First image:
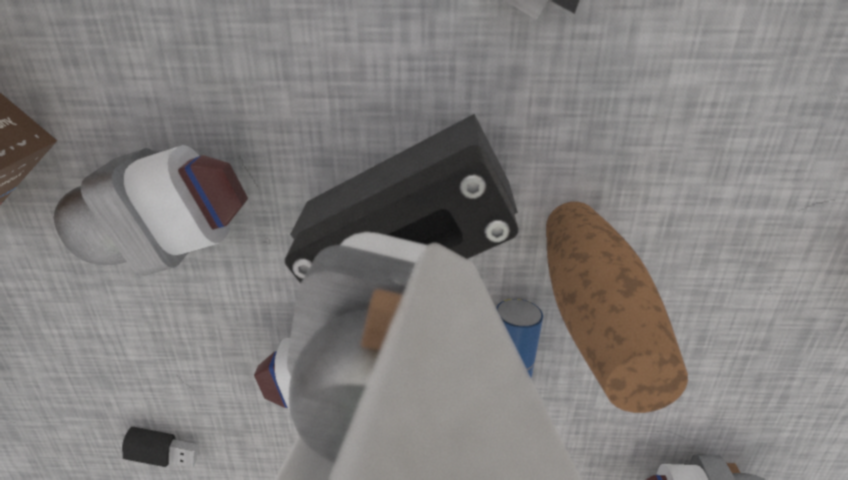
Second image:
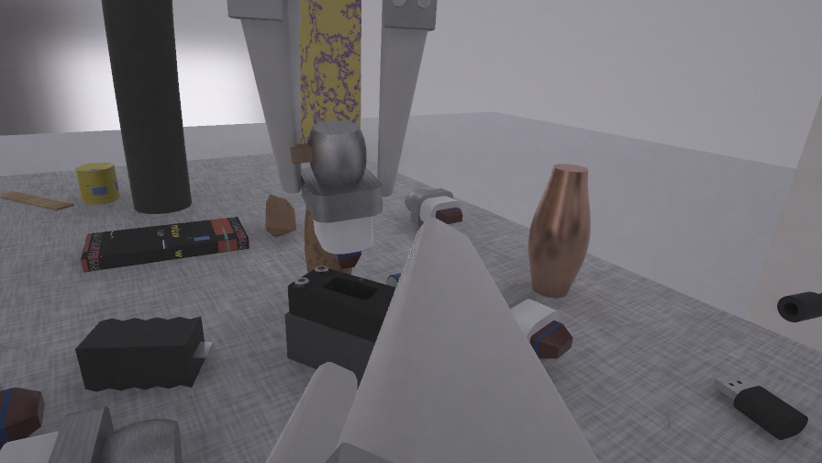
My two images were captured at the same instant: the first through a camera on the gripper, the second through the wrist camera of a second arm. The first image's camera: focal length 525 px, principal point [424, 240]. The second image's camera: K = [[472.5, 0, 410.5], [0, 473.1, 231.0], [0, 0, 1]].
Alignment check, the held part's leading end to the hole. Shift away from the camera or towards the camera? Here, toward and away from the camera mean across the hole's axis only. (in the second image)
Away

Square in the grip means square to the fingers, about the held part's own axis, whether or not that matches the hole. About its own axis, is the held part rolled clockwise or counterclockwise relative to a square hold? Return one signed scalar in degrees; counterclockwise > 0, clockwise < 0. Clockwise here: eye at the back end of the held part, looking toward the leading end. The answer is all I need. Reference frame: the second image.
18.9

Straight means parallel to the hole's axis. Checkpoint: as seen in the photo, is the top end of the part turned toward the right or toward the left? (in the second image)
left

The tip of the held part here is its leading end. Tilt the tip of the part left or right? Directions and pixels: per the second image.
Left

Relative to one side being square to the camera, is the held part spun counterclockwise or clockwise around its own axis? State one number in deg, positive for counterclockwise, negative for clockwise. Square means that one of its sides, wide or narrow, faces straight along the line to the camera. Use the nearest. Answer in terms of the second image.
12.3

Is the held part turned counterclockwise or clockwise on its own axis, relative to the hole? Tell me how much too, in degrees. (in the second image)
Clockwise, 42.0°

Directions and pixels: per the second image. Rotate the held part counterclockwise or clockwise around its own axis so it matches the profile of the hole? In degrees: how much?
Counterclockwise, 42.0°

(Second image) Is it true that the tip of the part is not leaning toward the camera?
Yes

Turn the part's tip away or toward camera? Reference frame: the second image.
toward
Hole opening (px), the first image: [418, 241]
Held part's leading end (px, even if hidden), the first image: [405, 257]
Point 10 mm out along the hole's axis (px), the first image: [417, 259]
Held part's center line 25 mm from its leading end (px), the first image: [394, 310]
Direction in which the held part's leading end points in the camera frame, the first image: [0.07, -0.42, 0.91]
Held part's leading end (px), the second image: [344, 260]
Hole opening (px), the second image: [350, 288]
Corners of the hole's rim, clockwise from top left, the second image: [320, 287], [336, 276], [380, 289], [366, 300]
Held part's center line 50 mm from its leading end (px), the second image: [337, 150]
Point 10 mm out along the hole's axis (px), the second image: [350, 268]
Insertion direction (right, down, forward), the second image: [-0.04, 0.93, 0.36]
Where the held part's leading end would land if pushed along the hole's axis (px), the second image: [345, 292]
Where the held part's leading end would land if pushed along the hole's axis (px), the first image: [409, 228]

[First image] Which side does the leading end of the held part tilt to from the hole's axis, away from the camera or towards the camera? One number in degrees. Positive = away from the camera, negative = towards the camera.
4.4

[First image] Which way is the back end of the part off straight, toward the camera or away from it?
Toward the camera, by 4.4°.

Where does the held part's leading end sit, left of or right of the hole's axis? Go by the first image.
Left

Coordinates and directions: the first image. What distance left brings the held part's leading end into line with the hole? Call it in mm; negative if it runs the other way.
-3
